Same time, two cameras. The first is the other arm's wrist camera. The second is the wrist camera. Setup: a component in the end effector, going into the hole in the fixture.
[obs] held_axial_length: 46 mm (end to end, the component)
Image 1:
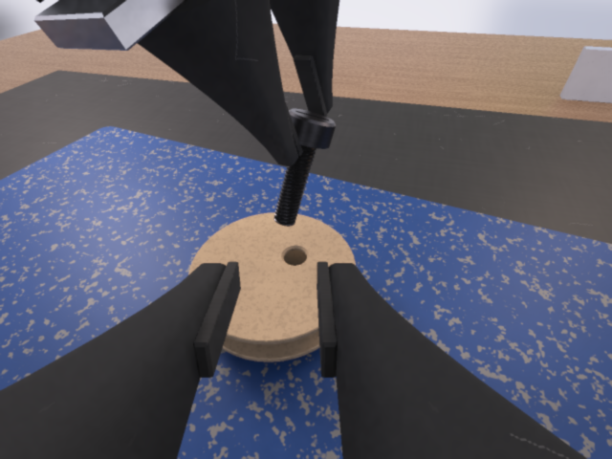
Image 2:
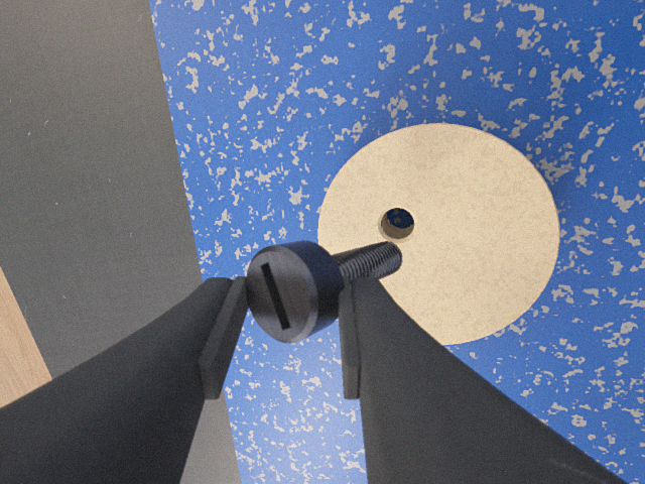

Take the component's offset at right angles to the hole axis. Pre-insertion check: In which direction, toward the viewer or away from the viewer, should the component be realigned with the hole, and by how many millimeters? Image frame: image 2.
Toward the viewer, 4.7 mm
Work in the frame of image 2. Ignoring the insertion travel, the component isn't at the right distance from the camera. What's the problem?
It's too far from the camera.
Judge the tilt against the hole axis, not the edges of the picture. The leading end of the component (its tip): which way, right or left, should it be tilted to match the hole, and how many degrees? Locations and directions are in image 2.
Left, 21.3°
